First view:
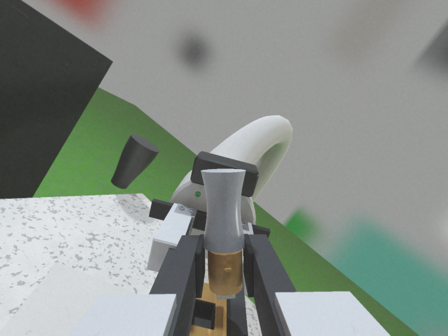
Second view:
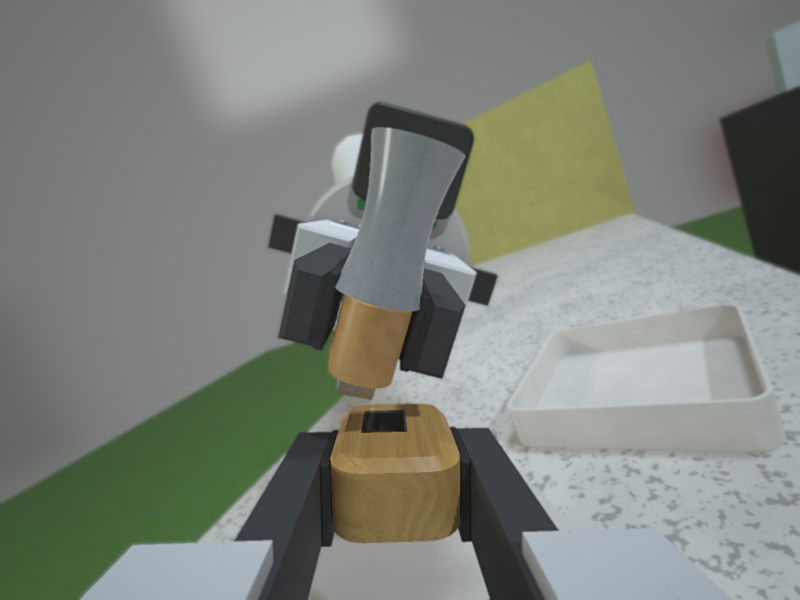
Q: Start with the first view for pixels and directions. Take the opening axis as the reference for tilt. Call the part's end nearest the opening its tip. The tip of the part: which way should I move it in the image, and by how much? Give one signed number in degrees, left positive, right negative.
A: 17.1°
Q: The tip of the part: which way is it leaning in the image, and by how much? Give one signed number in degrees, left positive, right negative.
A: -17.1°
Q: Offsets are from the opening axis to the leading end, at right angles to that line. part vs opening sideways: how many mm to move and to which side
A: 5.9 mm, left
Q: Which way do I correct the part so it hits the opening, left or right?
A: left
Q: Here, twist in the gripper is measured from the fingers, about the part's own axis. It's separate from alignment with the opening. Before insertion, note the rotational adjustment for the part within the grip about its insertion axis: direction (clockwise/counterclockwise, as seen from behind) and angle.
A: Clockwise, 6.7°
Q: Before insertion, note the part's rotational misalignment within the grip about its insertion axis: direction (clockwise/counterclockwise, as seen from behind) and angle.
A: Counterclockwise, 6.7°
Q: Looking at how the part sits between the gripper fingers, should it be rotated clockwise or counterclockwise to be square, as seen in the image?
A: Clockwise
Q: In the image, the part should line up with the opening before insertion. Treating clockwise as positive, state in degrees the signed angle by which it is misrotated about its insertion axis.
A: -6.7°
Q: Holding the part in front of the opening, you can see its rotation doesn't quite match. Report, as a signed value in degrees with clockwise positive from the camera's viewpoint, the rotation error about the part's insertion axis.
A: -6.7 degrees
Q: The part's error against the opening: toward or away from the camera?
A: Away
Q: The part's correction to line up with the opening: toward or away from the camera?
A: Toward
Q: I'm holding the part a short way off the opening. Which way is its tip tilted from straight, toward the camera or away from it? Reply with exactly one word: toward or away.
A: toward
